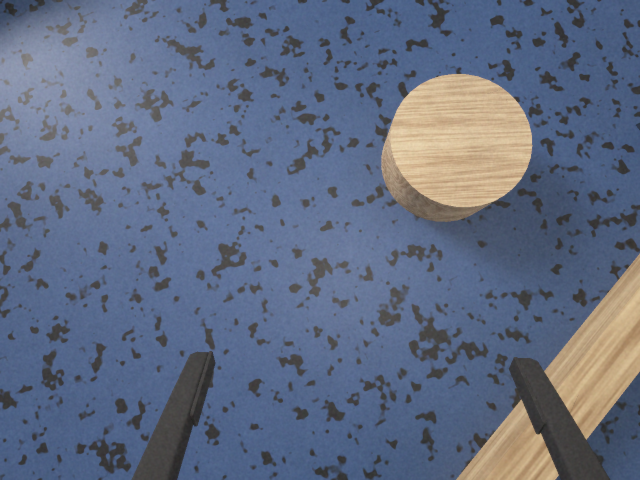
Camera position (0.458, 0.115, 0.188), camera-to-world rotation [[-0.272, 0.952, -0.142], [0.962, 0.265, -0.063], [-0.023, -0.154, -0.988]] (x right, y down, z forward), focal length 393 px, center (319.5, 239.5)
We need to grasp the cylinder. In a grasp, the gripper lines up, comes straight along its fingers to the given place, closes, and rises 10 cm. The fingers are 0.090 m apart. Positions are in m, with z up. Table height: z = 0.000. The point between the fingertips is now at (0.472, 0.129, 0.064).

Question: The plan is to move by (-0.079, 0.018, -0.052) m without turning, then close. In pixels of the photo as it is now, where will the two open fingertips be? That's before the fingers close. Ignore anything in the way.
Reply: (337, 183) and (534, 184)

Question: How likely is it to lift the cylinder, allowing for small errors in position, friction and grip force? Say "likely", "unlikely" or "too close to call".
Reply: too close to call
